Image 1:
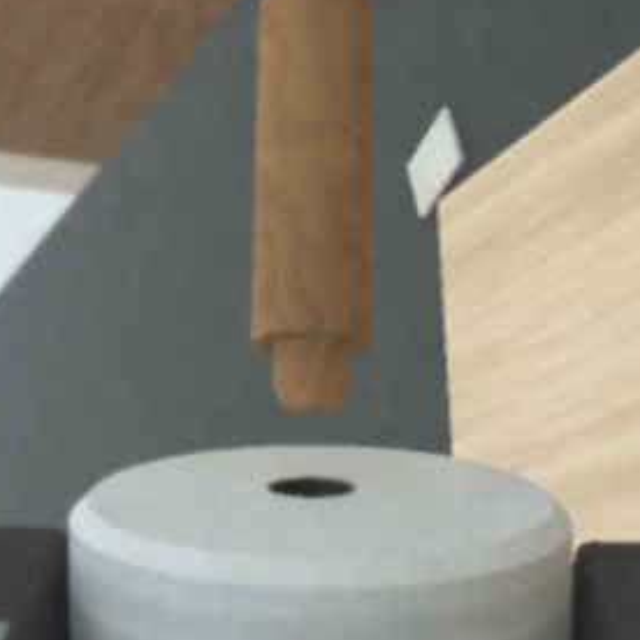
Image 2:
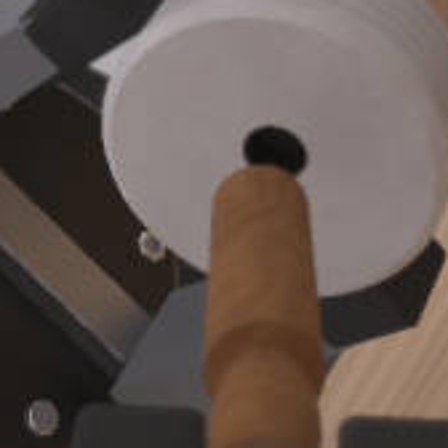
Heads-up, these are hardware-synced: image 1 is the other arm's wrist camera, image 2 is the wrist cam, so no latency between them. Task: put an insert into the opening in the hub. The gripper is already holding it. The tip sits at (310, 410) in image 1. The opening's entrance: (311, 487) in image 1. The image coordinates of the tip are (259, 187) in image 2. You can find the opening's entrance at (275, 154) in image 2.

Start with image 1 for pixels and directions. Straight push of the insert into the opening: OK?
No. Swing the insert's rear end 19.4 deg towards the camera, pivoting on its tip. Then slide it straight in.
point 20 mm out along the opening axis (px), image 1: (311, 245)
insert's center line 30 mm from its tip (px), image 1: (313, 77)
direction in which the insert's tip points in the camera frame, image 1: [-0.02, 0.96, -0.29]
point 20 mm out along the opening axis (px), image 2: (226, 267)
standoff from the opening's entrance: 6.4 mm
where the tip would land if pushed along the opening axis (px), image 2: (274, 153)
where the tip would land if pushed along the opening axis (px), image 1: (310, 487)
